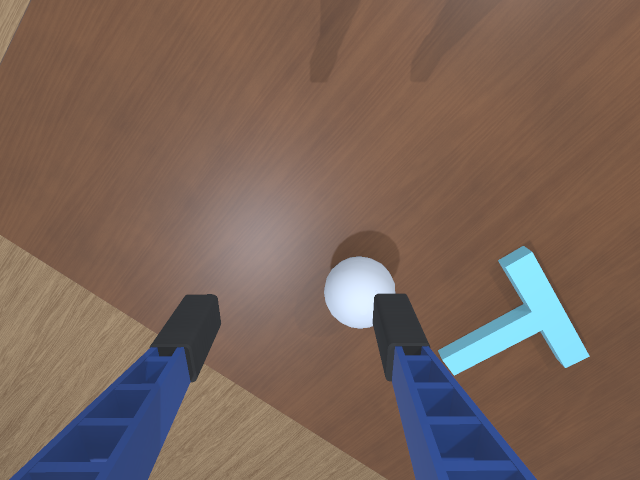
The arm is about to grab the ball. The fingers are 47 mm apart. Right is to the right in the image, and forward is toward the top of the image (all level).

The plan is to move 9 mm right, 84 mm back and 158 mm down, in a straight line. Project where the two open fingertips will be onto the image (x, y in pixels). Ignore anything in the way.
(293, 288) and (350, 288)

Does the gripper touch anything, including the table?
Yes.
